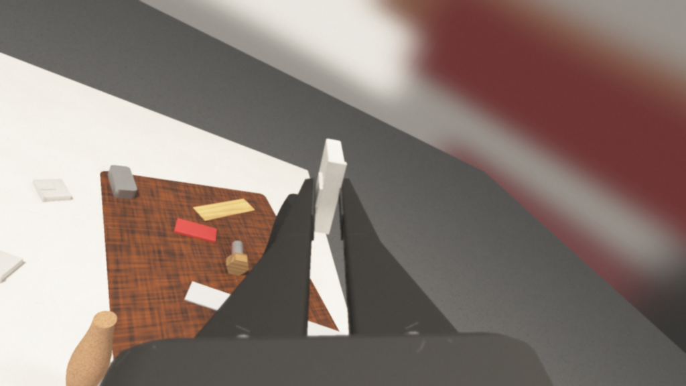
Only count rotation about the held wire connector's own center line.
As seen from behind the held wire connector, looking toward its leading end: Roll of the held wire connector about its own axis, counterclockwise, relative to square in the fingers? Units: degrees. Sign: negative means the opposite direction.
-12.1
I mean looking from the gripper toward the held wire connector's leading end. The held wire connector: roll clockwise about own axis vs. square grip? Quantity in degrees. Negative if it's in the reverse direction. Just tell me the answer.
12.1
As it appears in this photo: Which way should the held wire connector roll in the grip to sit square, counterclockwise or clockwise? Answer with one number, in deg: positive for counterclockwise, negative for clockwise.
12.1
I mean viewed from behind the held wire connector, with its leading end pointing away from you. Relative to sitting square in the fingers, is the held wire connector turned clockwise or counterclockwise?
Clockwise
